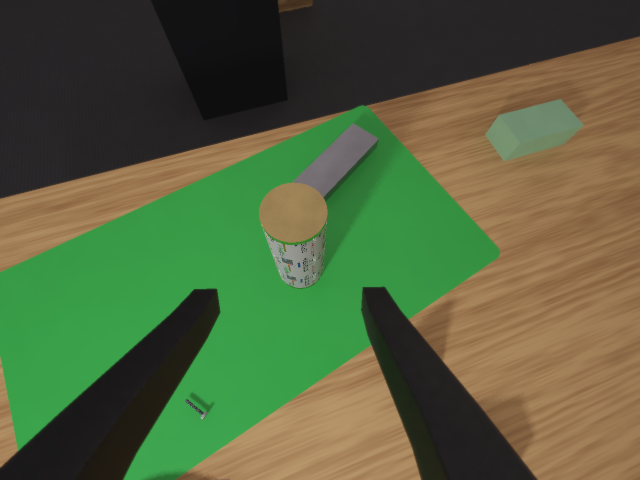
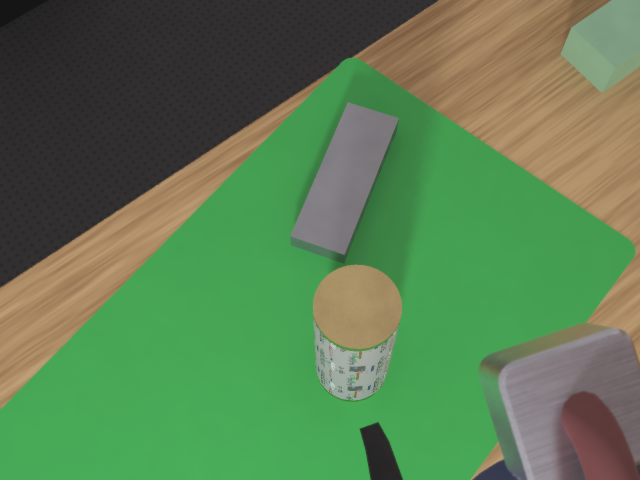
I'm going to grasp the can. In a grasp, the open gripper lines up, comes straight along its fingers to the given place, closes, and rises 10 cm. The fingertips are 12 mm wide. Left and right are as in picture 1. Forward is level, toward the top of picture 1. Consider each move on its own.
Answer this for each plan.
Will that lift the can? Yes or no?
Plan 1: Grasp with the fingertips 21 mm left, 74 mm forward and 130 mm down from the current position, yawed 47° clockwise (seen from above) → No
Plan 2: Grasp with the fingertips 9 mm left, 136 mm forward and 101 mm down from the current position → No
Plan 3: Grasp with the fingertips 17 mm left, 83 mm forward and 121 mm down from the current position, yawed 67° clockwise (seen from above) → Yes
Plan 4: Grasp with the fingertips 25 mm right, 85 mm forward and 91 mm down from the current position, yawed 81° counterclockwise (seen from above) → No
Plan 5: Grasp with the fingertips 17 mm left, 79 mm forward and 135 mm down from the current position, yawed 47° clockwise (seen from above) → Yes
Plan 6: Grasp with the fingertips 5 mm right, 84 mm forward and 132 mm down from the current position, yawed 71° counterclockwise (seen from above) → Yes
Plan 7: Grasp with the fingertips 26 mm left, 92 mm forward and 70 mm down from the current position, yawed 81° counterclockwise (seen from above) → No
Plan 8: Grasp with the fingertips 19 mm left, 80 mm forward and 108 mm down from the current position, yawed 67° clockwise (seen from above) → Yes
